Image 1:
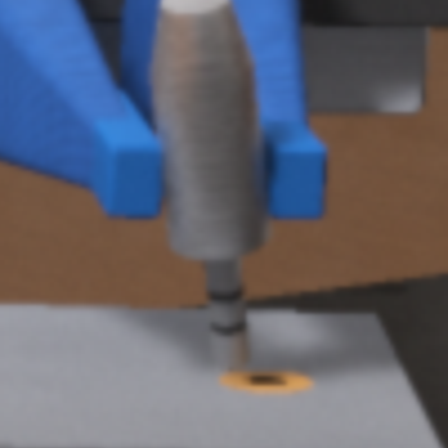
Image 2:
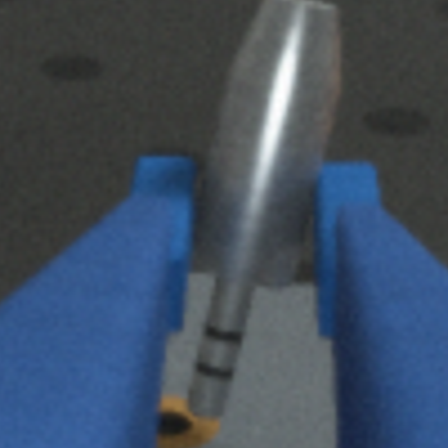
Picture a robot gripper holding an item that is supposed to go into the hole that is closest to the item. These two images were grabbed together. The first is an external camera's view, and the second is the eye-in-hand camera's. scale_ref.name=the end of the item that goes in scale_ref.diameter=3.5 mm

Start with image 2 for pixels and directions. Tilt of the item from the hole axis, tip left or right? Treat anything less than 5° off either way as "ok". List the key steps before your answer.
Tip at (203, 415)
30 mm back along its center line: (280, 98)
If it were straight, that would be at (213, 115)
The difference has a component of 69.2 px right
At about 11.89 px/mm, that's 69.2 / 11.89 = 5.8 mm
Its rear end leans asin(5.8 / 30) = 11° that way, so its tip points left
Answer: left
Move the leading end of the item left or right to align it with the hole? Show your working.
Tip at (203, 415), hole at (167, 423)
Gap along the axis ≈ 1.6 mm
Pushed straight in, it lands at (202, 429)
Its miss has a component of 35.0 px right
Scale that way ≈ 11.35 px/mm
Offset = 35.0 / 11.35 = 3.1 mm
Answer: left
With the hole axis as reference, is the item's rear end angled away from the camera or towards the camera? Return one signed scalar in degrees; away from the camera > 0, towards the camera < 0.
+15
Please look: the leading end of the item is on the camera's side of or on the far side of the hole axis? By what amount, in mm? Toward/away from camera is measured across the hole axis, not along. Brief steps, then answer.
Image 2: tip at (203, 415), hole at (167, 423)
Image 1: tip at (233, 364), hole at (265, 381)
Let g be the gap along the axis, d the offset away from image 2's camera, and s the offset to the right in image 2
s ≈ 3.1 mm
In image 2 it looks 0.9 mm out along the axis: 0.83 g + 0.56 d - 0.01 s = 0.9
In image 1 it looks 1.5 mm out along the axis: 0.98 g - 0.21 d - 0.06 s = 1.5
Solving: g = 1.6 mm, d = -0.7 mm
Answer: 0.7 mm to the camera's side
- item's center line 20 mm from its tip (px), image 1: (213, 179)
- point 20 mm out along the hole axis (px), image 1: (273, 175)
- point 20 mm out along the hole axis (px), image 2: (172, 232)
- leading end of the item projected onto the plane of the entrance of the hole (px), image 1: (232, 380)
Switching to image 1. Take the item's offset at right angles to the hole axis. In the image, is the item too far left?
Yes
